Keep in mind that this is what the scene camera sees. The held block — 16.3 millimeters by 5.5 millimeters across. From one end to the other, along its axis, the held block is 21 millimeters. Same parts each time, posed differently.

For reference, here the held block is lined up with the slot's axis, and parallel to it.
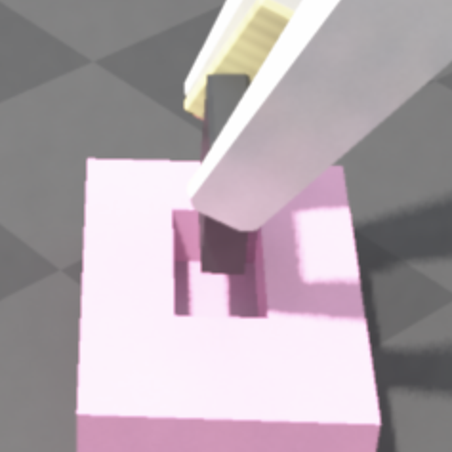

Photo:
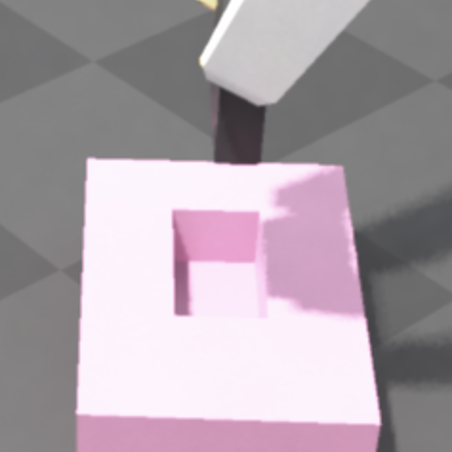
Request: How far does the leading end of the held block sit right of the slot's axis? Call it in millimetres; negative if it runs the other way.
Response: 1
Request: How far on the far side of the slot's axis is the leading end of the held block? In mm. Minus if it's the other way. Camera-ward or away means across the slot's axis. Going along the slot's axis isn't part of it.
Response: -3
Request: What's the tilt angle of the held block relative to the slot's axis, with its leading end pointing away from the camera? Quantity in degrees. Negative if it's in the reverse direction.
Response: 0
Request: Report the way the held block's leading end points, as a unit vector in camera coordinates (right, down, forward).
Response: [0.01, 0.78, 0.62]

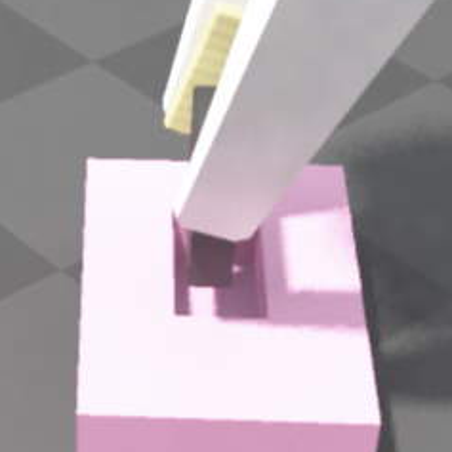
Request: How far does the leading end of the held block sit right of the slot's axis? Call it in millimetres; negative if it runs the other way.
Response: -1
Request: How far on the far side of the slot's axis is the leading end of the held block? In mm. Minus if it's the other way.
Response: -2
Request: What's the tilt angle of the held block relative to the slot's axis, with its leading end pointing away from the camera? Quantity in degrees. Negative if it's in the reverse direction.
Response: 0
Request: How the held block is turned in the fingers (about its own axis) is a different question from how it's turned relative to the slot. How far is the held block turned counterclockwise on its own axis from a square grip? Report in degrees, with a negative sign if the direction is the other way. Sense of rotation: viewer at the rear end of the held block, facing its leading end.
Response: -3
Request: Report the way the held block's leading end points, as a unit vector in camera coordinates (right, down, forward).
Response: [0.02, 0.78, 0.63]

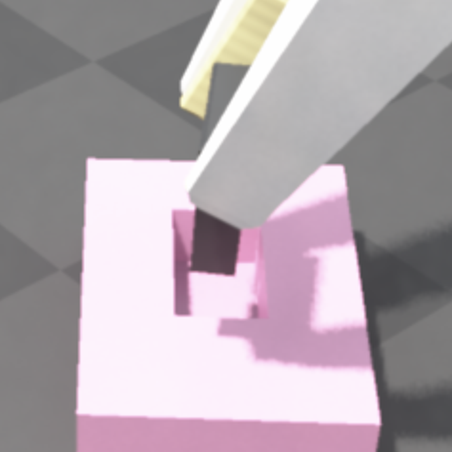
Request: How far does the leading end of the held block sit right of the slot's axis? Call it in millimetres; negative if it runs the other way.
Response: 0
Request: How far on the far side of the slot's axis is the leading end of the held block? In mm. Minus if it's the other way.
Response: -9
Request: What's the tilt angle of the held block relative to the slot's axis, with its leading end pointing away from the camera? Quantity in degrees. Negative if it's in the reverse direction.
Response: 6
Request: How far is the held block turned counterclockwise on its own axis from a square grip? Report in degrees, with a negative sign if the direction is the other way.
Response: -7
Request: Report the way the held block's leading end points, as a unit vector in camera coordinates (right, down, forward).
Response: [0.02, 0.71, 0.70]

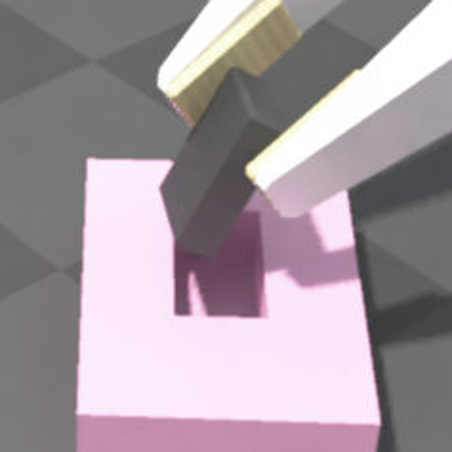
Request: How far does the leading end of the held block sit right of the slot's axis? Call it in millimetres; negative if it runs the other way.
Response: -5
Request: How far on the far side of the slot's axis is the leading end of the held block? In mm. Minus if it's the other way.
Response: 2
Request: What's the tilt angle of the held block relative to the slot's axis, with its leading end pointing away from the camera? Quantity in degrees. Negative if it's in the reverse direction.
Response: -15
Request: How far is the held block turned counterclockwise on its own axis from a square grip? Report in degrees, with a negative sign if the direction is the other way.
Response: -29
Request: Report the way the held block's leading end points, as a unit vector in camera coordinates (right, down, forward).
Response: [-0.44, 0.79, 0.42]

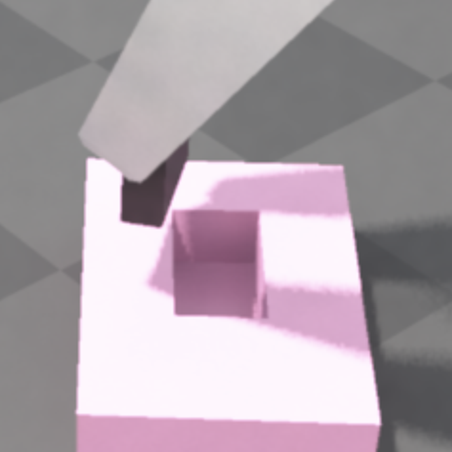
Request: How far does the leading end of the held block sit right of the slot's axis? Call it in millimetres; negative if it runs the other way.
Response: -9
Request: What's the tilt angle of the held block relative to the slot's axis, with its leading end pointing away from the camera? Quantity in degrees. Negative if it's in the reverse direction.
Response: -3
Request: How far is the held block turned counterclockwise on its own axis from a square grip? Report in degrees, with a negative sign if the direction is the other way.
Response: 11
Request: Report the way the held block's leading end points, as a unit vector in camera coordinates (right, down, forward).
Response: [0.01, 0.81, 0.59]

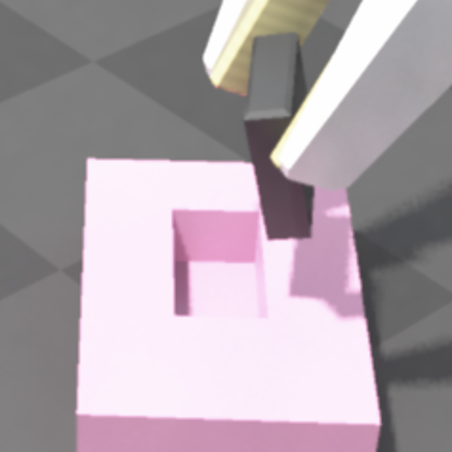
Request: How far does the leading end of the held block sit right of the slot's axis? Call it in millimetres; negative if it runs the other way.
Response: 9
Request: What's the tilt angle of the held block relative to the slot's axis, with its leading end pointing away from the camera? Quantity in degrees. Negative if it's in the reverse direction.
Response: 5
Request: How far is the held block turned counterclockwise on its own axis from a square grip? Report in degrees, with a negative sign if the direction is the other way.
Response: -28
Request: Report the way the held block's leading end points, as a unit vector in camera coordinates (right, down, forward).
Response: [0.24, 0.72, 0.65]

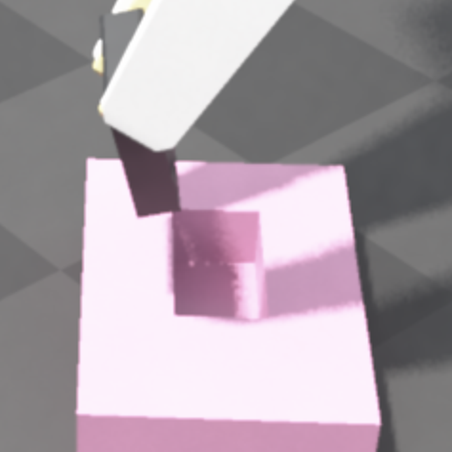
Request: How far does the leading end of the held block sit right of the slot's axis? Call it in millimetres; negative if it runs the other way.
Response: -9
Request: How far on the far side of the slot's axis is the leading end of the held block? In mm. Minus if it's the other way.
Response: -1
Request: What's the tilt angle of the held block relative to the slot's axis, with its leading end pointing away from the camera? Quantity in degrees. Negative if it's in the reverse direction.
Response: 10
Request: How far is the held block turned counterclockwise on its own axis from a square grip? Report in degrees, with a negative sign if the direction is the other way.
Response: -7
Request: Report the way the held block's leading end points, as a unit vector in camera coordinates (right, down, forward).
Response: [0.25, 0.66, 0.71]
